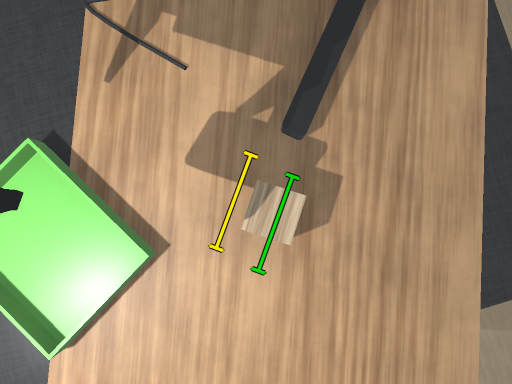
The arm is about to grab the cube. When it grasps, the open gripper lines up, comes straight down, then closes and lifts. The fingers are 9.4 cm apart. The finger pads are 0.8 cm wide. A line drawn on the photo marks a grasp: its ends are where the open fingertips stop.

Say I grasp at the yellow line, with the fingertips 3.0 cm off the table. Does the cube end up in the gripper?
No.
